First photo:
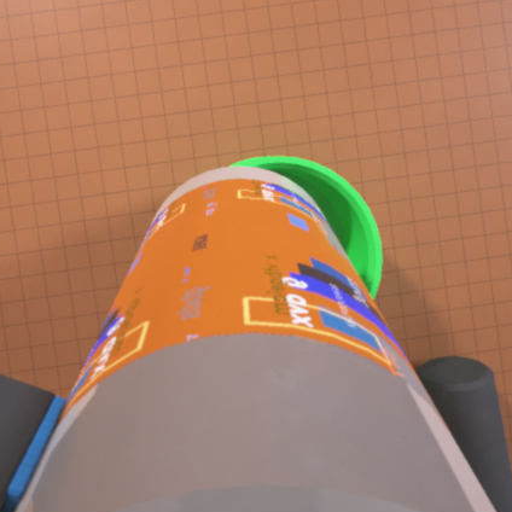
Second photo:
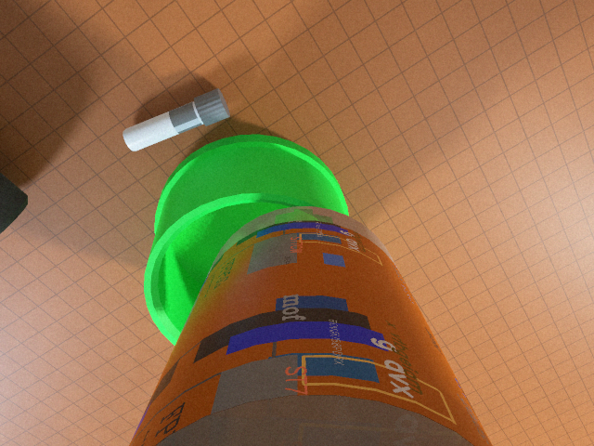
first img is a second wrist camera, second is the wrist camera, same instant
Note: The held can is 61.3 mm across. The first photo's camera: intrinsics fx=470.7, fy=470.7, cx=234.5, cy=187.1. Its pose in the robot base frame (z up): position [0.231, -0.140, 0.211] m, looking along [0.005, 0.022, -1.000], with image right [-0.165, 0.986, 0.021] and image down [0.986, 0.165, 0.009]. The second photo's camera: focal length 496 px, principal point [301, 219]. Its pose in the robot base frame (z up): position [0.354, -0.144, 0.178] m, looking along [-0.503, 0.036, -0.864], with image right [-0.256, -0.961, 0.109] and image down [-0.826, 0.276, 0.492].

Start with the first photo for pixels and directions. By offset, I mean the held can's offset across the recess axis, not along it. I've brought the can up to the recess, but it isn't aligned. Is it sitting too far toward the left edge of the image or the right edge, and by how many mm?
The left edge, 14.5 mm
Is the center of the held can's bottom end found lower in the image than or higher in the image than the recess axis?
Higher
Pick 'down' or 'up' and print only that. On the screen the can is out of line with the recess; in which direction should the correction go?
down
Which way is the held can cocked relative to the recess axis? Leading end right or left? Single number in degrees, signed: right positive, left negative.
1
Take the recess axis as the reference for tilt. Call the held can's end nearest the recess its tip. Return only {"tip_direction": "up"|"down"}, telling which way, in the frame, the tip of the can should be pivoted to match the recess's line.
{"tip_direction": "down"}
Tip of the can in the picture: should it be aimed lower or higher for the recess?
lower
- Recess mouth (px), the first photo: [279, 259]
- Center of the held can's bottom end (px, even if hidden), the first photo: [239, 254]
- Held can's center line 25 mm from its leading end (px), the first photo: [240, 289]
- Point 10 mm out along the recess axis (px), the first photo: [282, 264]
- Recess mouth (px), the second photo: [257, 291]
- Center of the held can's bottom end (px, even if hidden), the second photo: [303, 297]
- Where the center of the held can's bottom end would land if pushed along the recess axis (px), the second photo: [300, 281]
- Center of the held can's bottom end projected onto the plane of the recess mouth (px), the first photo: [238, 250]
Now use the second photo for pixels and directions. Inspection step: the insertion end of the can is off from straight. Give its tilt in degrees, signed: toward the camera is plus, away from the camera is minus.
-14°
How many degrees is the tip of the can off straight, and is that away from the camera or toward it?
14°, away from the camera
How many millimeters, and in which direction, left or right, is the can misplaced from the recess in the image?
14.8 mm, right
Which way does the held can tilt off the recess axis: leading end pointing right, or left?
Right
